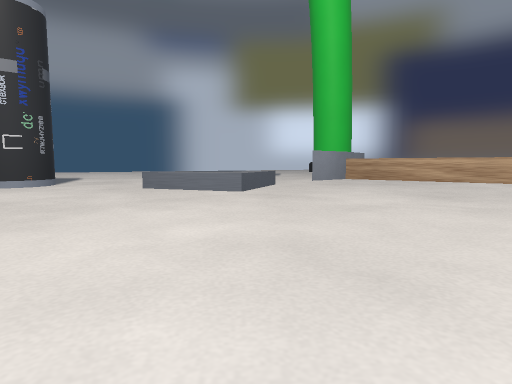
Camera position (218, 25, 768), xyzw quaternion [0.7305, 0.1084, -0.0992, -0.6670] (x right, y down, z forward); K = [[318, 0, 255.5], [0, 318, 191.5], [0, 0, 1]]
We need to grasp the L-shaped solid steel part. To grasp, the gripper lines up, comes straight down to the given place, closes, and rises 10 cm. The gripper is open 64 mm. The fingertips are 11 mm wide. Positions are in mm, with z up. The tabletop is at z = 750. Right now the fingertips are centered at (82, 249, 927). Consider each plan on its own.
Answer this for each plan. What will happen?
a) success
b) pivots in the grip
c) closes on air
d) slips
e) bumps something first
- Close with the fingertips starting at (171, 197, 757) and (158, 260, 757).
e
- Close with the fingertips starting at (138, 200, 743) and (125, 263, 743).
e
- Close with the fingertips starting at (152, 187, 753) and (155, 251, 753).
e
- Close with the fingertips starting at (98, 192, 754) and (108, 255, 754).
a
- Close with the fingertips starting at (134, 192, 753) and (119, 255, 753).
a
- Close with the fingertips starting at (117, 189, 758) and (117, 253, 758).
a
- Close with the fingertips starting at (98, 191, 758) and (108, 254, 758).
a
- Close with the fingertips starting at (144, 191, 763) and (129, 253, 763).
c
